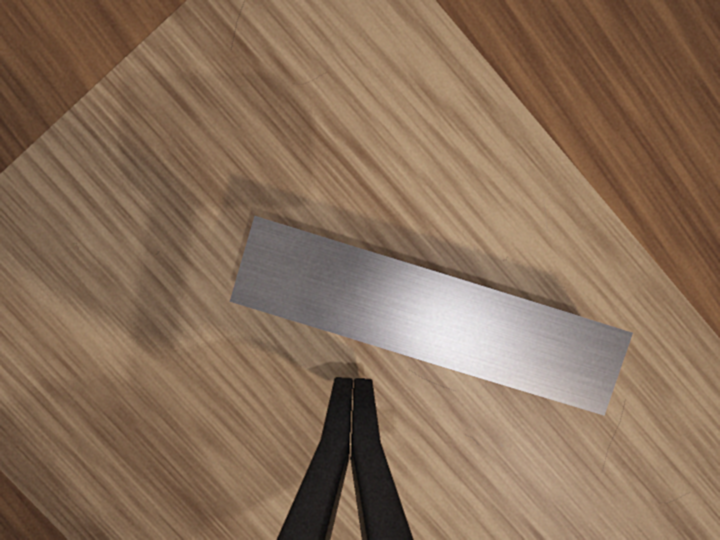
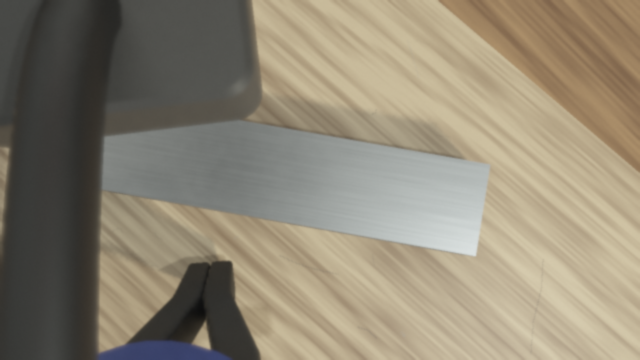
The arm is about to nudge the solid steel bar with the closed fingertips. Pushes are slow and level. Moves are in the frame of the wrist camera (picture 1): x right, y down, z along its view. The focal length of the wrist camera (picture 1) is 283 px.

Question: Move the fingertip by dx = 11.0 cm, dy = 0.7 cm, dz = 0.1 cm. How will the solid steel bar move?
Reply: It slides along with almost no turn.
